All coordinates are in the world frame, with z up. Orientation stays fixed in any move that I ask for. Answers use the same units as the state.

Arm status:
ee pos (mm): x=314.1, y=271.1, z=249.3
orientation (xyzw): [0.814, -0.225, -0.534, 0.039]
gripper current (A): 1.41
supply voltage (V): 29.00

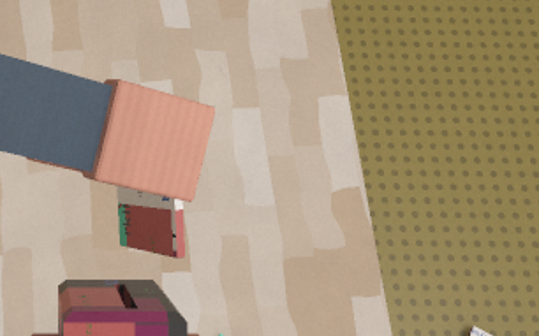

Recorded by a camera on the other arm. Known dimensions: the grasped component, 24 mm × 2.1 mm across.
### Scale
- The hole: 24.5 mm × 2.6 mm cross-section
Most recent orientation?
[0.814, -0.225, -0.534, 0.039]
